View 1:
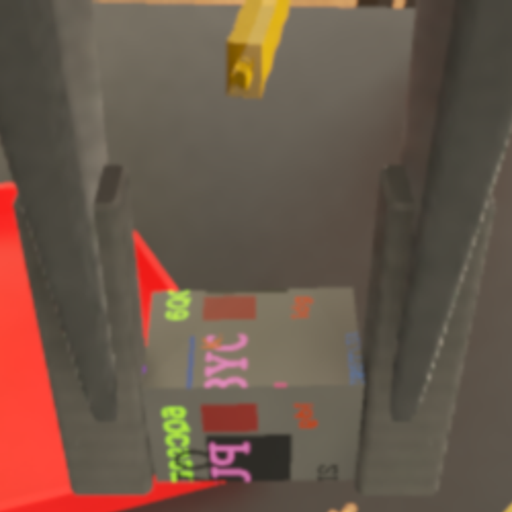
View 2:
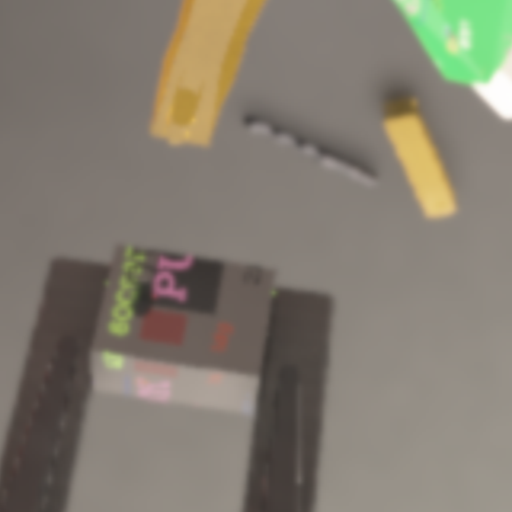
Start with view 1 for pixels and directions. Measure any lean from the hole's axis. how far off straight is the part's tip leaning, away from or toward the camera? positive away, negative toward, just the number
-2.7°
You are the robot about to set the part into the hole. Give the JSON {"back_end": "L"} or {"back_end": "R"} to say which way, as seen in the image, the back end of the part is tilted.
{"back_end": "R"}
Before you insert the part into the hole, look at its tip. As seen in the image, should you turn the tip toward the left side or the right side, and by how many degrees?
The right side, 8.1 degrees
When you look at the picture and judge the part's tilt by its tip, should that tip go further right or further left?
The tip should go further right.
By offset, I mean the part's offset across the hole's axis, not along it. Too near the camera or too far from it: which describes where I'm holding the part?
Too near the camera.
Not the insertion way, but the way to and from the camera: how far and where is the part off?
4.3 mm too close to the camera
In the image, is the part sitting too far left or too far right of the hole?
Right
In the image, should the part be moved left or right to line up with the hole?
Left
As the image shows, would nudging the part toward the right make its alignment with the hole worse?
Yes
